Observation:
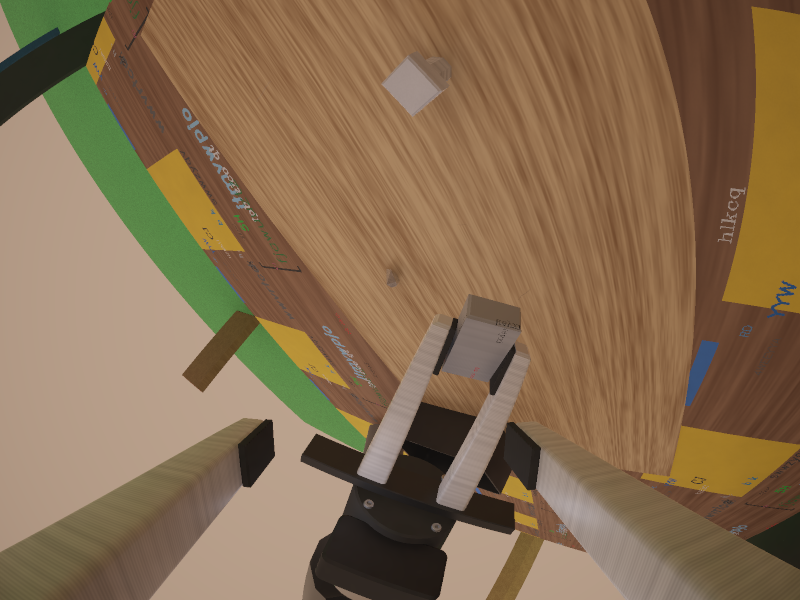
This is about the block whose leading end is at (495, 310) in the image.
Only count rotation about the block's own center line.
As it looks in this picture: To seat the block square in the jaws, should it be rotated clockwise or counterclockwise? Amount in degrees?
7° clockwise

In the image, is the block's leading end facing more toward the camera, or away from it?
Toward

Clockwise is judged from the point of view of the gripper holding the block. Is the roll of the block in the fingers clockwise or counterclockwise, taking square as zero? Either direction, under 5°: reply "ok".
Clockwise

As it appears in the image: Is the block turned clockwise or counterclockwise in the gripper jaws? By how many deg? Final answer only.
7° counterclockwise

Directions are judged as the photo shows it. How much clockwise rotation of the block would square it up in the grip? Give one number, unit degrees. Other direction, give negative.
7
